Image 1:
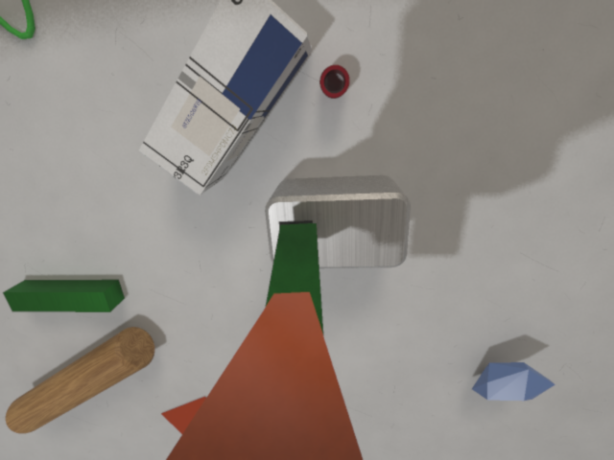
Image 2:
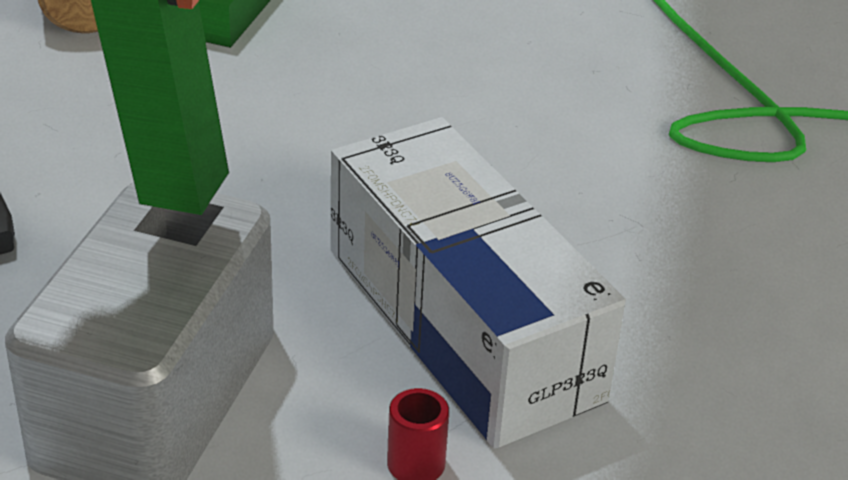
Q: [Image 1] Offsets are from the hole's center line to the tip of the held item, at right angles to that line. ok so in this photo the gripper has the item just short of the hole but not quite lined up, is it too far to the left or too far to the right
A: too far to the right
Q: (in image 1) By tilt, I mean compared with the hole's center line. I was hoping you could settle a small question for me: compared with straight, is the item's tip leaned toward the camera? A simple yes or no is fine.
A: Yes
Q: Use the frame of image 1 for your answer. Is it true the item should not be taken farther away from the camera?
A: No
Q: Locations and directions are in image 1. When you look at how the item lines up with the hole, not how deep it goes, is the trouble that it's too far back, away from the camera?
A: No
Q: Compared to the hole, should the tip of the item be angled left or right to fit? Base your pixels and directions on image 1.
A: Right.
